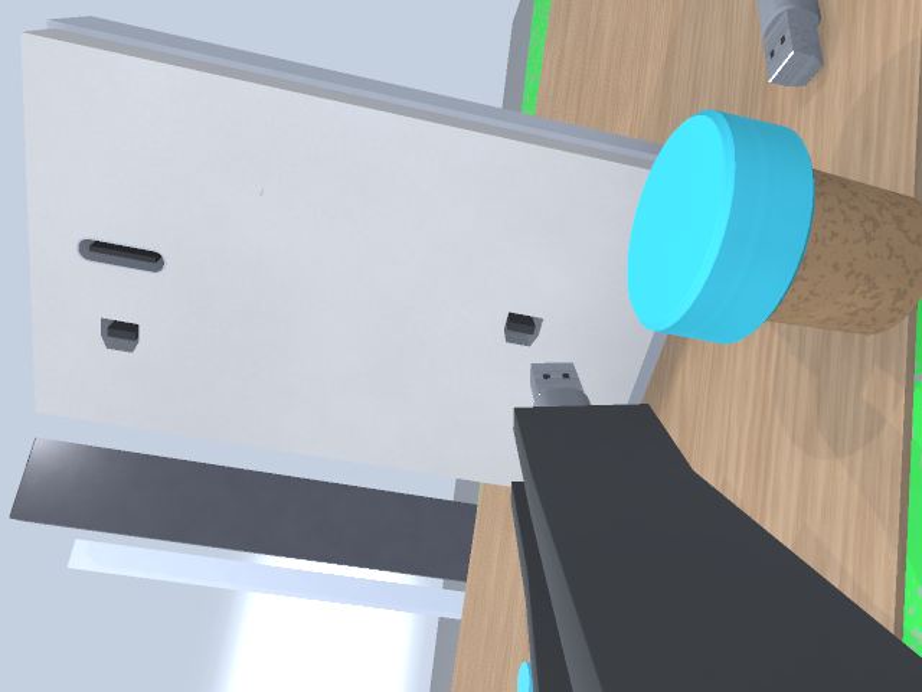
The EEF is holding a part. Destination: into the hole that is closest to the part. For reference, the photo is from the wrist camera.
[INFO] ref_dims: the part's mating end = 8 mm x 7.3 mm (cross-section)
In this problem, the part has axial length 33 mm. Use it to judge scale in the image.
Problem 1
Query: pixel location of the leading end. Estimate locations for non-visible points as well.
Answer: (550, 379)
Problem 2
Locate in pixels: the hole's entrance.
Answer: (522, 330)
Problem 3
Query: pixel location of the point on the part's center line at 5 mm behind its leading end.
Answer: (554, 392)
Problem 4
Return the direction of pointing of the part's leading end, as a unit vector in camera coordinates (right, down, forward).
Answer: [-0.02, -0.42, 0.91]
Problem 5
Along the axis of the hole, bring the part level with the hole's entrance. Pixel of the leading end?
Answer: (526, 305)
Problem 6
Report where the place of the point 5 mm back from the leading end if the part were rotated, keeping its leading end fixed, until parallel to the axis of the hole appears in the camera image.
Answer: (555, 392)
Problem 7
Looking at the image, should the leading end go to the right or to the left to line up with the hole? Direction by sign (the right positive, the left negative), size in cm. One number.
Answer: -0.28
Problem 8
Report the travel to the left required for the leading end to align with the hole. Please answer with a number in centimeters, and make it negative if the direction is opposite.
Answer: 0.28
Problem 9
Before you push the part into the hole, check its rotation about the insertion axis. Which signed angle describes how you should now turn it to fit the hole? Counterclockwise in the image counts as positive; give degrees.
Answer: -13°
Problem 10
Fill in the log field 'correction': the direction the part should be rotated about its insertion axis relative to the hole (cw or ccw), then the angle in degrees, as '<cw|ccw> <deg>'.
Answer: cw 13
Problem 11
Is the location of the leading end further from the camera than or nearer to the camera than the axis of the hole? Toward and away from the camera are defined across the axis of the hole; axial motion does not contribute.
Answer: Nearer
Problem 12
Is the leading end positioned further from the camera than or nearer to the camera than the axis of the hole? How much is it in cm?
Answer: Nearer, 0.57 cm
